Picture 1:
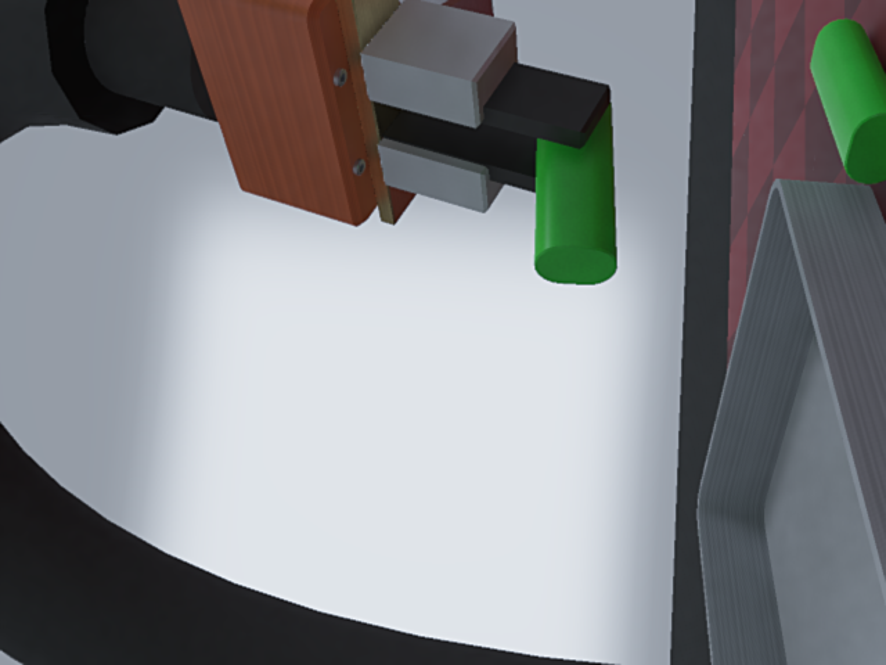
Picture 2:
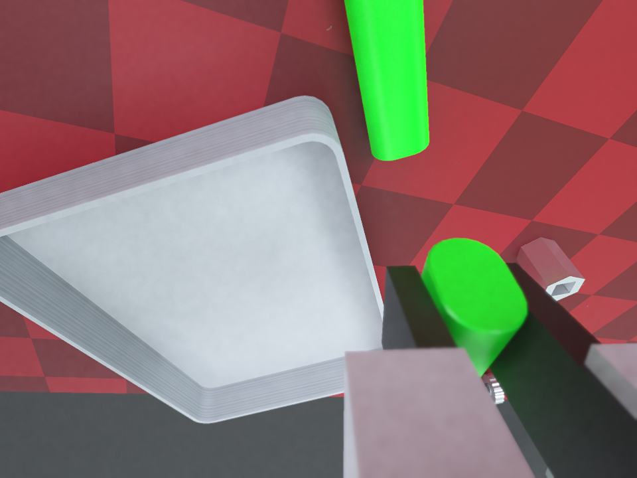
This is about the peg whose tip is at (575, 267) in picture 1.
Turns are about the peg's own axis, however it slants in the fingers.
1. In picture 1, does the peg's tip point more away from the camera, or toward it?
Toward

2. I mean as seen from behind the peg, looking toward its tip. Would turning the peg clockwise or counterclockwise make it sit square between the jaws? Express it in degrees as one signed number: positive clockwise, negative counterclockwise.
+6

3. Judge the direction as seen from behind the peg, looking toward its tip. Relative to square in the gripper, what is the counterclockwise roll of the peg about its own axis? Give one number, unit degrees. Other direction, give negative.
+6

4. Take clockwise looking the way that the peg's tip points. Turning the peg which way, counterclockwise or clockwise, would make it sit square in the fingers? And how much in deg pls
Clockwise, 6°
